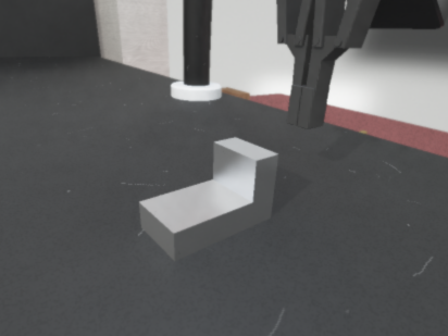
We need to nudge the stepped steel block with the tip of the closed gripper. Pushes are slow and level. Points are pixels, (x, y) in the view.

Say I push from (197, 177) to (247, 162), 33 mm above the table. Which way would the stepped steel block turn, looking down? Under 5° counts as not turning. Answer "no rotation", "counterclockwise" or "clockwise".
no rotation
